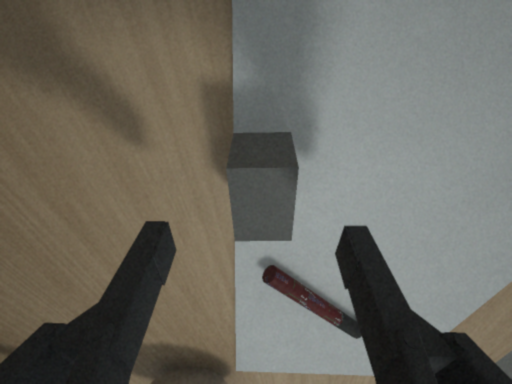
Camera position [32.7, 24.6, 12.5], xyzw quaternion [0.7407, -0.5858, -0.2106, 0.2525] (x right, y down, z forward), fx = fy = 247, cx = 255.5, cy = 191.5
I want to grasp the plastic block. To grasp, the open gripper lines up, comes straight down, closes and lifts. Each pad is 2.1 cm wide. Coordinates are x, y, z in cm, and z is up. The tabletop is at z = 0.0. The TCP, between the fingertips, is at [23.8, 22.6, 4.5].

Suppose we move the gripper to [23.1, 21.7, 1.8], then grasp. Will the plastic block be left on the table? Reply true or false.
false

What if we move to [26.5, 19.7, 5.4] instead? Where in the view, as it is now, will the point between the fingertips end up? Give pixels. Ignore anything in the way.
[341, 221]

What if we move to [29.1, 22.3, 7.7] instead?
[316, 199]
